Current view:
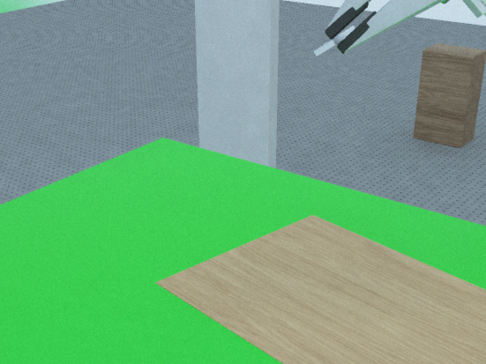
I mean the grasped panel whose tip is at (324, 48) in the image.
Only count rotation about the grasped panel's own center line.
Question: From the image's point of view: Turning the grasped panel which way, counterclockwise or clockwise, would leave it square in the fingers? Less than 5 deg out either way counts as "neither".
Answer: counterclockwise

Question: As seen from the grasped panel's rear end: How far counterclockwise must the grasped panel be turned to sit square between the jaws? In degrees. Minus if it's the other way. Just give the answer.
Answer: -12
